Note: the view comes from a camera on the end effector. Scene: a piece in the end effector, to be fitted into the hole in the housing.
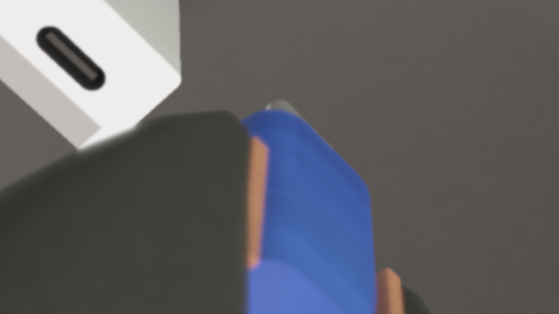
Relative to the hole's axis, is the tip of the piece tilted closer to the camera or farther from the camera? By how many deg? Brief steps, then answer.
Tip at (300, 132)
20 mm back along its center line: (296, 260)
If it were straight, that would be at (327, 238)
The difference has a component of 22.8 px farther from the camera
At about 11.57 px/mm, that's 22.8 / 11.57 = 2.0 mm
Its tail end leans asin(2.0 / 20) = 6° that way, so its tip points closer to the camera
So: 6 deg closer
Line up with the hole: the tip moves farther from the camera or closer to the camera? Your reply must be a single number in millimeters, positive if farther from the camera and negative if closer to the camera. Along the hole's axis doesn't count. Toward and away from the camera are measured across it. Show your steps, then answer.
Tip at (300, 132), hole at (71, 58)
Gap along the axis ≈ 18.7 mm
Pushed straight in, it lands at (282, 62)
Its miss has a component of 5.2 px farther from the camera
Scale that way ≈ 9.04 px/mm
Offset = 5.2 / 9.04 = 0.6 mm
So: -0.6
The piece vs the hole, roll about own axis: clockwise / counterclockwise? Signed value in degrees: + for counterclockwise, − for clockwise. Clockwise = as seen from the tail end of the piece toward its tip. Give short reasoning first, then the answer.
Across its tip, its midline runs from (290, 140) to (311, 124)
Matched to the hole, that would run from (290, 140) to (311, 124)
So it's rolled about 0°
So: 0
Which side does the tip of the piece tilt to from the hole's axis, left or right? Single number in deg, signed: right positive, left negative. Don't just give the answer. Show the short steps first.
Tip at (300, 132)
20 mm back along its center line: (296, 260)
If it were straight, that would be at (327, 238)
The difference has a component of 30.0 px left
At about 13.12 px/mm, that's 30.0 / 13.12 = 2.3 mm
Its tail end leans asin(2.3 / 20) = 7° that way, so its tip points right
So: 7
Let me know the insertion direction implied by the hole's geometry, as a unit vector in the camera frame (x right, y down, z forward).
[-0.10, -0.42, 0.90]
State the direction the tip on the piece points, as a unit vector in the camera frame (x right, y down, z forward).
[0.02, -0.50, 0.86]
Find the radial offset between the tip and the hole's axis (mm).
22.0
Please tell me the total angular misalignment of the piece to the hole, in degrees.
9
